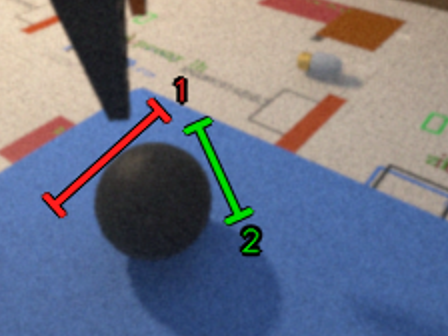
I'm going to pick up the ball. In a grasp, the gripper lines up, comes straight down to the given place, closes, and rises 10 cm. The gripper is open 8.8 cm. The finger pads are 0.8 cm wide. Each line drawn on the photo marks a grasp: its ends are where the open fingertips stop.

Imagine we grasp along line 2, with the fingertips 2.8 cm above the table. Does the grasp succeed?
No
